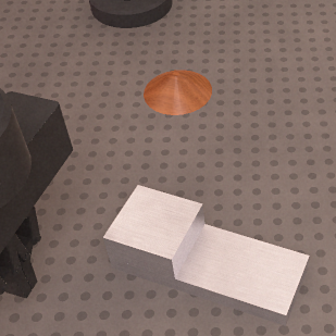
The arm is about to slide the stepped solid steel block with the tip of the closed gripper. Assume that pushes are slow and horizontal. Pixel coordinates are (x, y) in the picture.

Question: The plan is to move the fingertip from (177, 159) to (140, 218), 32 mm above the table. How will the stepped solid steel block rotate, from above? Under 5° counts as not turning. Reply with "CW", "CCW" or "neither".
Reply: CCW

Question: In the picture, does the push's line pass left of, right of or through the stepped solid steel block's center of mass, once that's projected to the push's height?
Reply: Left of it

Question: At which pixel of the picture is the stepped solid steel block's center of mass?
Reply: (188, 249)

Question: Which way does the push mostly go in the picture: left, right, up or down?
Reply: down
